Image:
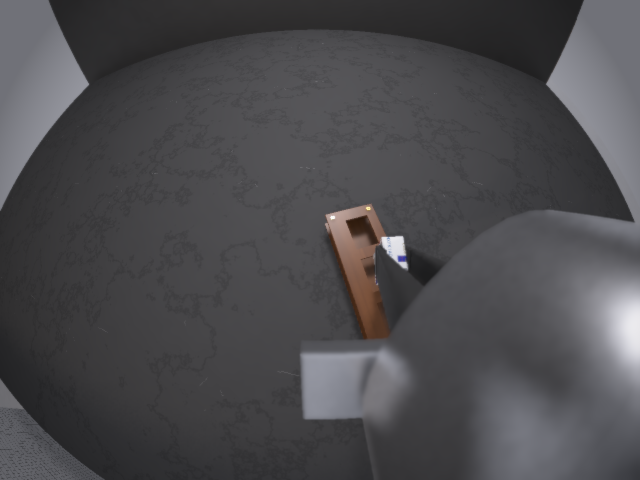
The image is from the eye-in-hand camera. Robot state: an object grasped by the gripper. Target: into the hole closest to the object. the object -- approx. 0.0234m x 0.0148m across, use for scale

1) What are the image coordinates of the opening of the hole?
[378, 271]

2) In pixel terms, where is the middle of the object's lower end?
[384, 270]

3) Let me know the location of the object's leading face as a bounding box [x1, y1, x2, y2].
[374, 256, 393, 284]

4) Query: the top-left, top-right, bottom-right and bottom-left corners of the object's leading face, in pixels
[374, 257], [390, 256], [393, 283], [376, 284]

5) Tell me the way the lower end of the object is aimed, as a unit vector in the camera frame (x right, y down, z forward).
[0.01, 0.45, 0.89]

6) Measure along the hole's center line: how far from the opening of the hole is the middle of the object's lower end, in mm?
15.2 mm

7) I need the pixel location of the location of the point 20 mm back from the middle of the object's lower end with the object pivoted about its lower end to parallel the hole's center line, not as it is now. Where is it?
[390, 260]

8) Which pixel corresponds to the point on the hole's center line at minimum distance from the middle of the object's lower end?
[382, 265]

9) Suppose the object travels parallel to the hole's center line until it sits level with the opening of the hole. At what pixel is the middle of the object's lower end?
[379, 276]

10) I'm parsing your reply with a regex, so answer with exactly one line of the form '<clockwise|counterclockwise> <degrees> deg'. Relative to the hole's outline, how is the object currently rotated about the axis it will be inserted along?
clockwise 16 deg

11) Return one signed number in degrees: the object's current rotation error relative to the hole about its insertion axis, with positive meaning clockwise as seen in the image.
16

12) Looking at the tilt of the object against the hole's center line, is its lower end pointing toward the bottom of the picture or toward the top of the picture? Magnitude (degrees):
0°

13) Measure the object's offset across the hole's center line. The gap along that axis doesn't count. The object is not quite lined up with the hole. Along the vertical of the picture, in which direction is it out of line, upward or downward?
Downward

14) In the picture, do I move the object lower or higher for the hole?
Move it higher in the picture.

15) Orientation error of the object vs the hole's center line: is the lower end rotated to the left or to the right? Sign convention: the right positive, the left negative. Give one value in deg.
0

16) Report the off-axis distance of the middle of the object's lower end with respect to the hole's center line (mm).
4.1
